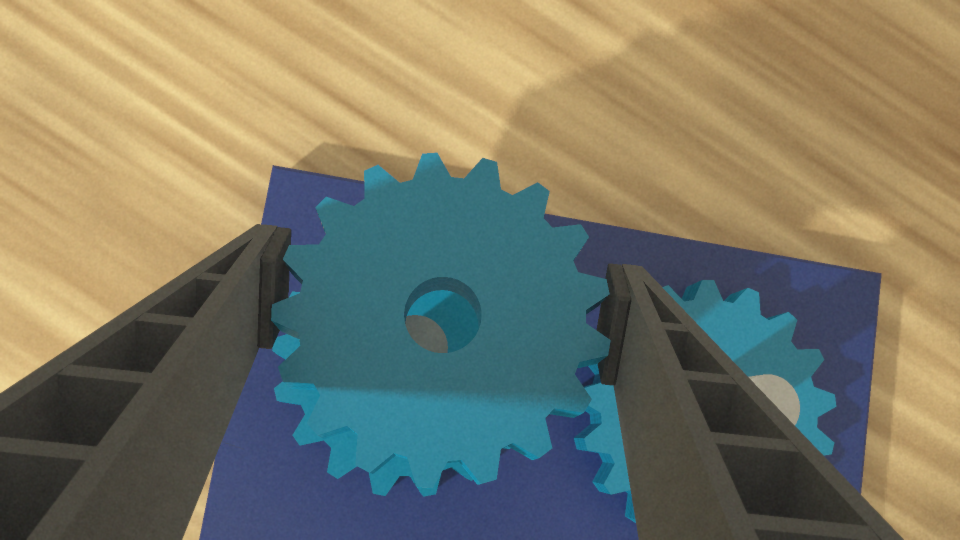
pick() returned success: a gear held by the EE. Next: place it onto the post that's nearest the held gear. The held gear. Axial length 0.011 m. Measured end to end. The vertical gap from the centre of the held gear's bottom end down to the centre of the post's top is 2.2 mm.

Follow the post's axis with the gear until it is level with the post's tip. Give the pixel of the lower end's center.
(440, 327)

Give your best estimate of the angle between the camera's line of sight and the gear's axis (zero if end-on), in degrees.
9

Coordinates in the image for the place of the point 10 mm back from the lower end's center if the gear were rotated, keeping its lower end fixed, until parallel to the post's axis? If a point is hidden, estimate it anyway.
(446, 319)

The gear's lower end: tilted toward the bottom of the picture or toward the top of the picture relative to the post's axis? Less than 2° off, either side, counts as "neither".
down

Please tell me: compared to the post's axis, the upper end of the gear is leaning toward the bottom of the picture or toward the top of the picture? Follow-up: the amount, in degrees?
3° up

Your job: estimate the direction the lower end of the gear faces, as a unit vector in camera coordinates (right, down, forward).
[-0.05, 0.21, 0.98]

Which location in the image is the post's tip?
(414, 347)

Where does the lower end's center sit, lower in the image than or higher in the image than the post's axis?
higher

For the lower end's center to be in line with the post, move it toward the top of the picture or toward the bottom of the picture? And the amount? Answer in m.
0.0035 m down

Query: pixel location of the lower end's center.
(441, 325)

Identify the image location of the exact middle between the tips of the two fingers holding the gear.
(445, 287)

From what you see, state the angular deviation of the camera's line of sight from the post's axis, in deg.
5
